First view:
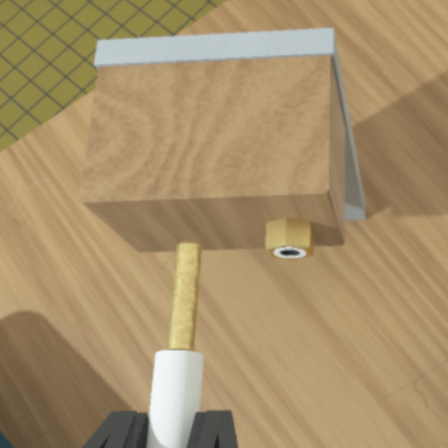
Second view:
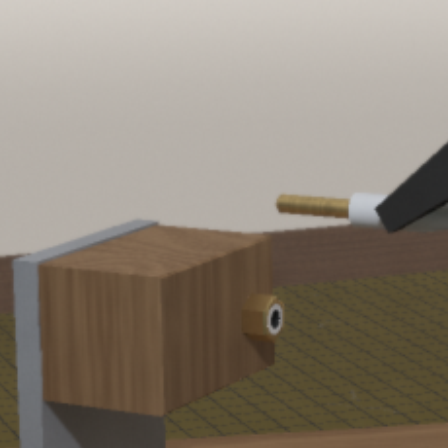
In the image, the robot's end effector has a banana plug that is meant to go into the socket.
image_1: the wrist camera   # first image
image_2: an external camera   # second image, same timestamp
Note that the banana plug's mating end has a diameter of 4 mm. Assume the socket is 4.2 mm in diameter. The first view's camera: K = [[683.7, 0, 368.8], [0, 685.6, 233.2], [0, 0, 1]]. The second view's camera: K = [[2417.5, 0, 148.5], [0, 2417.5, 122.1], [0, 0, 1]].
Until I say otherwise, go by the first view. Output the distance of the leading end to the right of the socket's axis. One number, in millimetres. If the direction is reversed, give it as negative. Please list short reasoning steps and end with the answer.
Leading end at (189, 243), socket at (289, 252)
Gap along the axis ≈ 7.9 mm
Pushed straight in, it lands at (193, 199)
Its miss has a component of 97.9 px left
Scale that way ≈ 5.5 px/mm
Offset = 97.9 / 5.5 = 17.8 mm
Final answer: -17.8

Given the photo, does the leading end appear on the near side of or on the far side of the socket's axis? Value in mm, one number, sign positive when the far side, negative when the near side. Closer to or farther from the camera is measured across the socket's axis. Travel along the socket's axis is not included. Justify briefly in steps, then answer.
The first view: leading end at (189, 243), socket at (289, 252)
The second view: leading end at (279, 203), socket at (275, 319)
Let g be the gap along the axis, d the offset away from the first view's camera, and s the offset to the right in the first view
s ≈ -17.8 mm
In the first view it looks -1.0 mm out along the axis: 0.94 g + 0.33 d + 0.02 s = -1.0
In the second view it looks -24.0 mm across the axis (down is positive): 1.0 d - 0.01 s = -24.0
Solving: g = 7.8 mm, d = -24.2 mm
Final answer: -24.2
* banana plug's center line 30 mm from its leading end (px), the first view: (172, 436)
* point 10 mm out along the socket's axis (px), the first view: (288, 300)
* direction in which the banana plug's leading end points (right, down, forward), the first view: [-0.01, -0.93, 0.36]
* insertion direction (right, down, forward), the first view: [-0.01, -0.93, 0.36]
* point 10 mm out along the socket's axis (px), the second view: (316, 323)
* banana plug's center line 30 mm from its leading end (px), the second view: (409, 213)
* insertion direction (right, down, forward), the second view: [-0.85, -0.05, 0.53]
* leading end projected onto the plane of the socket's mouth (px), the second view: (246, 200)

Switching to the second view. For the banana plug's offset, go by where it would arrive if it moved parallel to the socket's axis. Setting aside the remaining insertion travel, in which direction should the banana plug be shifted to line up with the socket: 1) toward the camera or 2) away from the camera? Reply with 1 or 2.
2
